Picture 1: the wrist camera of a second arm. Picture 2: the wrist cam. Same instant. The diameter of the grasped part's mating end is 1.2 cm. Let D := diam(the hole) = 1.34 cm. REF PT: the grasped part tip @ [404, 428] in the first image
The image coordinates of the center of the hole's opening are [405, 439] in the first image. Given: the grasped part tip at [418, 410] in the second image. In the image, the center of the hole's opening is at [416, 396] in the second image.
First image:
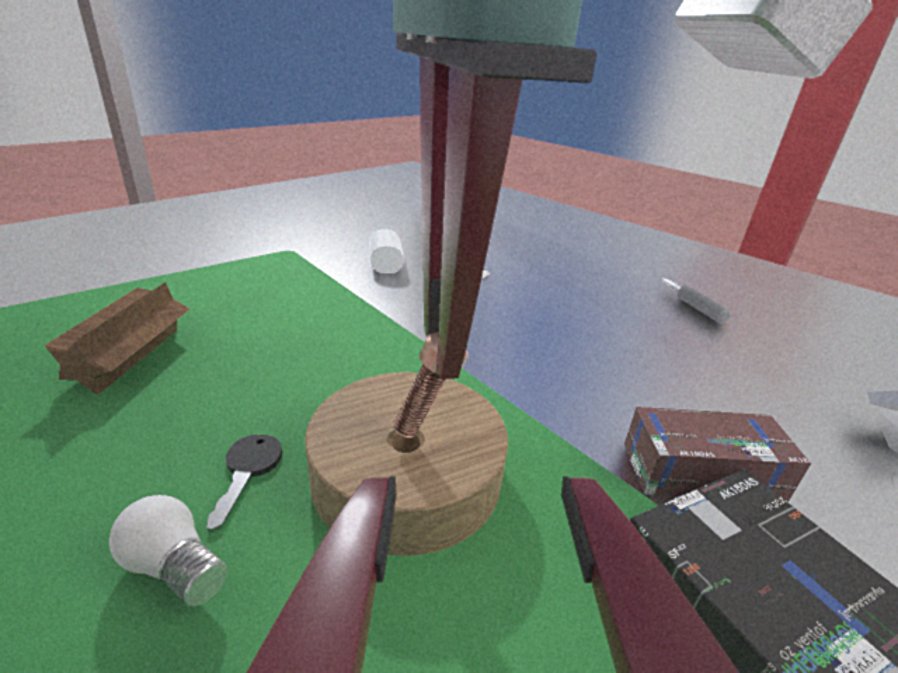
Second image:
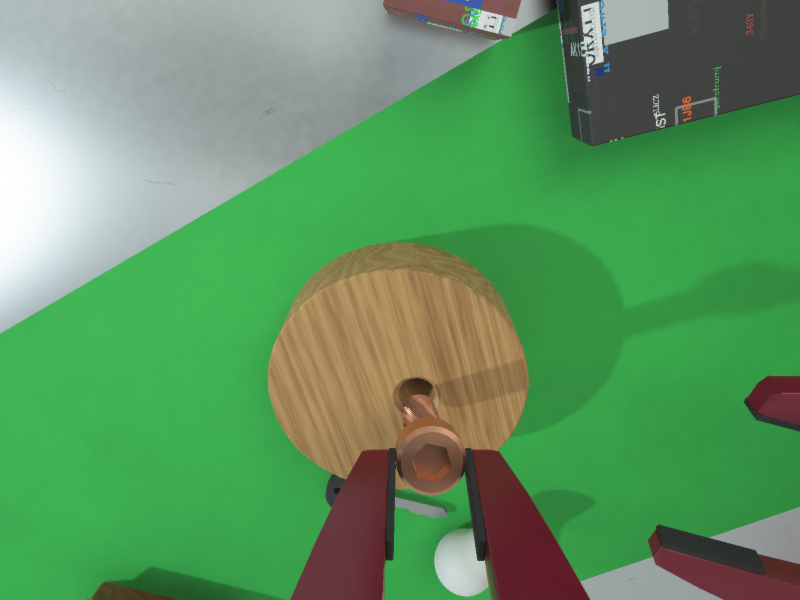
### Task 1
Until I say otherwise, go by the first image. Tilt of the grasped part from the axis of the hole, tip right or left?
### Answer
Left
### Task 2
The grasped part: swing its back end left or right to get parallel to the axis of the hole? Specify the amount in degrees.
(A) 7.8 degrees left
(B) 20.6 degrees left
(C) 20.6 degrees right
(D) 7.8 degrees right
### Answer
B
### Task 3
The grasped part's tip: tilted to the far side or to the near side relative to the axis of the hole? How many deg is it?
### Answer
0.4 degrees to the near side
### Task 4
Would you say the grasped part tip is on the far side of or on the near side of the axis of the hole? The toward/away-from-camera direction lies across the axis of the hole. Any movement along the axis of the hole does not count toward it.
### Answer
Near side
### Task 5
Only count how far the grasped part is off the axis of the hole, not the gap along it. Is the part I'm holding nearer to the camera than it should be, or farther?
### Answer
It's nearer than it should be.
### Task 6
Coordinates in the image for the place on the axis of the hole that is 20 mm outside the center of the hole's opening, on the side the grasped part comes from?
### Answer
[407, 404]
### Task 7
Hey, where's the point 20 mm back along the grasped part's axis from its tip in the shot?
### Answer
[421, 395]
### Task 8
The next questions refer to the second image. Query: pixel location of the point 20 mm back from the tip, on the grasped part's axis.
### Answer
[423, 428]
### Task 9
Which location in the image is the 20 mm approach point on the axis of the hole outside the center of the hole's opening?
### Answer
[417, 432]
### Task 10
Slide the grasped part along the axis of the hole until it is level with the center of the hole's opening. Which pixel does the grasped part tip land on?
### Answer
[418, 398]
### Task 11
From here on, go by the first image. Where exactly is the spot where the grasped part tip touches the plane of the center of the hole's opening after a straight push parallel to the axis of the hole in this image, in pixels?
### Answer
[404, 440]
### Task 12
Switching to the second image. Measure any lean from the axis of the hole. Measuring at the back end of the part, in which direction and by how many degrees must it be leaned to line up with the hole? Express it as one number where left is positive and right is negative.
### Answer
+3.6°
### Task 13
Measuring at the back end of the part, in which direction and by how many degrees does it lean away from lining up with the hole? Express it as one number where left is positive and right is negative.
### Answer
-3.6°
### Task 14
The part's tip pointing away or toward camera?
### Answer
away
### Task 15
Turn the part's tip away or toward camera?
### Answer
toward
